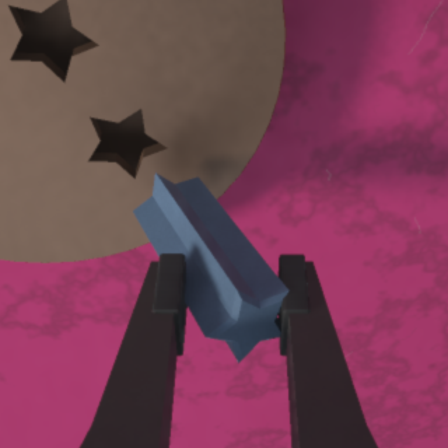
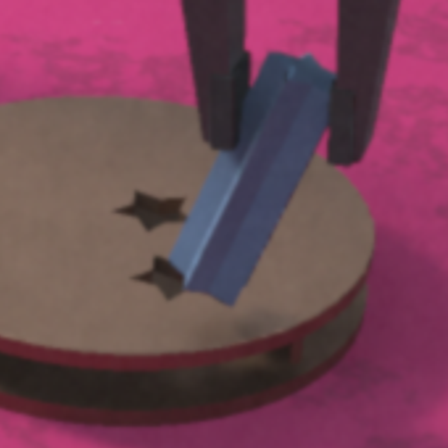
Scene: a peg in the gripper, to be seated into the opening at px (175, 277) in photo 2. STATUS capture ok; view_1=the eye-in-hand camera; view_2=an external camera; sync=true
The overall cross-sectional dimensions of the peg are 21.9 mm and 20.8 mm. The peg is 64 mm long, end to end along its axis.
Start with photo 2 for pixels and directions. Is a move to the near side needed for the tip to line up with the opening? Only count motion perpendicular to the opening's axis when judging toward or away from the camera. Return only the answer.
No
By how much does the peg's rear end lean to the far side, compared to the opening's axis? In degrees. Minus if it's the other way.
+1.5
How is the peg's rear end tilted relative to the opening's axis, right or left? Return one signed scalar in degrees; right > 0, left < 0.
+19.2
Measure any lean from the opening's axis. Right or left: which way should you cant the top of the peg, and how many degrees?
Left, 19.2 degrees
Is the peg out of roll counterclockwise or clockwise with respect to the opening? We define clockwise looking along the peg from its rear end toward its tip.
Clockwise
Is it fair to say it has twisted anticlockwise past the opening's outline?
No
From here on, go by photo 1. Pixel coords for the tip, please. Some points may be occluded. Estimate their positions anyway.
(168, 201)
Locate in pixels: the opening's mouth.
(124, 143)
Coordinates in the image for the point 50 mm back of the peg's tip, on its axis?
(230, 292)
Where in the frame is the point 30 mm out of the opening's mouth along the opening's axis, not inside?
(118, 202)
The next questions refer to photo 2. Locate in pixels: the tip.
(205, 283)
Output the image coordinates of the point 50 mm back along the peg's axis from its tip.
(287, 119)
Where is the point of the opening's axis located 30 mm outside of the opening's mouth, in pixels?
(183, 177)
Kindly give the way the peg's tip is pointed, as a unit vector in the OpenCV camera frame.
[-0.39, 0.74, 0.55]
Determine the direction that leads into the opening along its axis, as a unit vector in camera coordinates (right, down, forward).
[-0.06, 0.80, 0.60]
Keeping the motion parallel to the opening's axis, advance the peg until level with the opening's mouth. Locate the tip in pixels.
(202, 314)
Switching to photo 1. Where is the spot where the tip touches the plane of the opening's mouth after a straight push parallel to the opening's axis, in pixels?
(168, 183)
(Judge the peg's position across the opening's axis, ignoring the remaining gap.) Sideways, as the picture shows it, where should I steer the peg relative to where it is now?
Further left
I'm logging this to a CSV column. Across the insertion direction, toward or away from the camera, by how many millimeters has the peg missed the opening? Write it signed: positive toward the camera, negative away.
-13.3
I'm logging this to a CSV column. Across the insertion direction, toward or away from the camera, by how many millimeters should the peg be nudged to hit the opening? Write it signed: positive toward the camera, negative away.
13.3
